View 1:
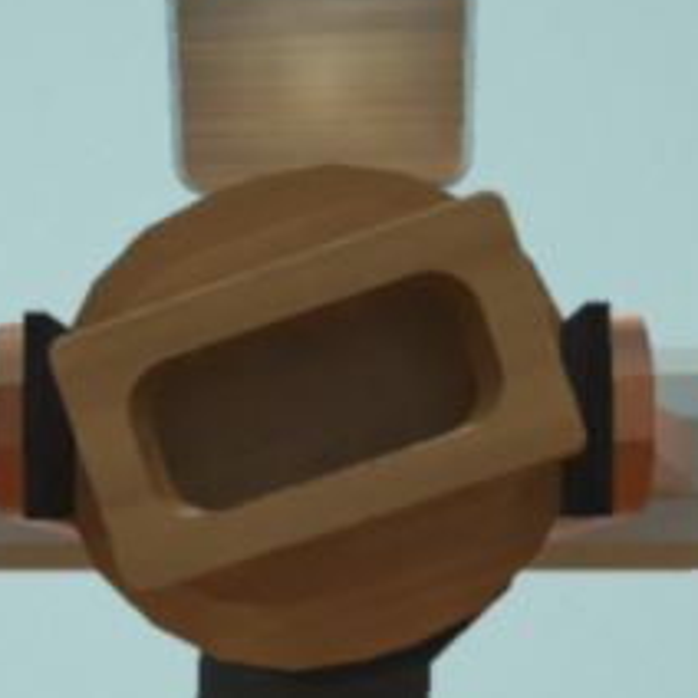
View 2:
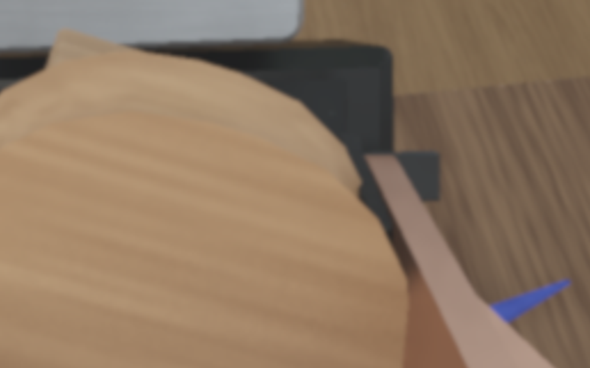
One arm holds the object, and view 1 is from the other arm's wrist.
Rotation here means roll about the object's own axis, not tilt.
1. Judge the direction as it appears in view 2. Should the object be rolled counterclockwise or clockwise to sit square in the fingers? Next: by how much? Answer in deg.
counterclockwise, 18.2 degrees
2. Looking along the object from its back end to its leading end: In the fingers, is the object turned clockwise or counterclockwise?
clockwise
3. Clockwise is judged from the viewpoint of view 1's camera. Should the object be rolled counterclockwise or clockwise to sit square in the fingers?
clockwise
